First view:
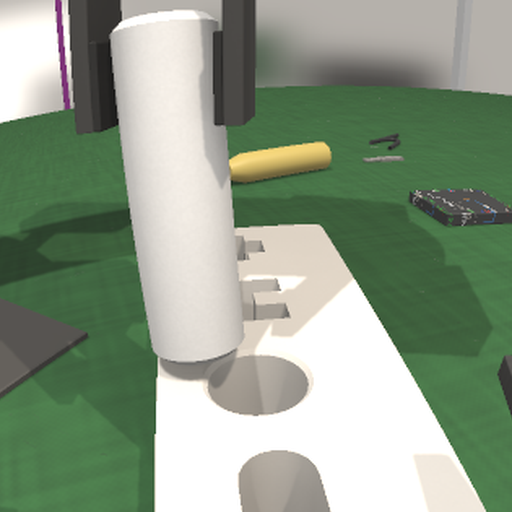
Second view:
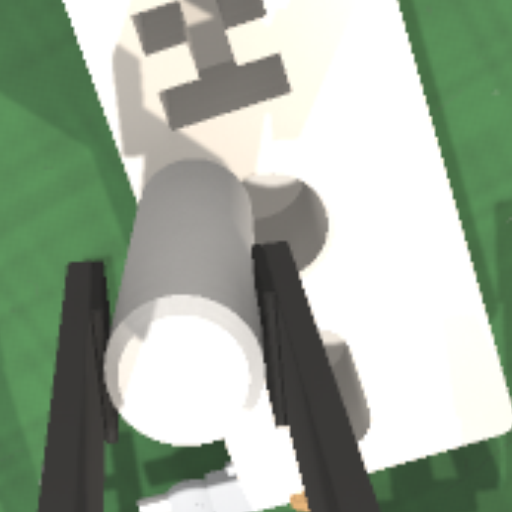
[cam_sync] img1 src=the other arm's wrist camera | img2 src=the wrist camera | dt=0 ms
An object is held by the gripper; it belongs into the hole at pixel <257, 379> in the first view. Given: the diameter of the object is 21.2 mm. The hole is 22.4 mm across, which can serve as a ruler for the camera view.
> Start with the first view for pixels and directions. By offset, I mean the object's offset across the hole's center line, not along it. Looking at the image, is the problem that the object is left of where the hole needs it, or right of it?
It's left of it.
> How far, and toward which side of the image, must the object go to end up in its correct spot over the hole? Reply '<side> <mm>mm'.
right 13mm
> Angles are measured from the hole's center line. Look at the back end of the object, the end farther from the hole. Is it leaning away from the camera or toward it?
Away
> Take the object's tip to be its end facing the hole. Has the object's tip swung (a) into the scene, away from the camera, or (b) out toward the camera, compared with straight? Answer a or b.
b
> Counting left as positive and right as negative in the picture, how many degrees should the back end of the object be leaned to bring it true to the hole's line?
-3°
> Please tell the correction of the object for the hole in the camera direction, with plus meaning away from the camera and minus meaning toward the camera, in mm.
-9 mm
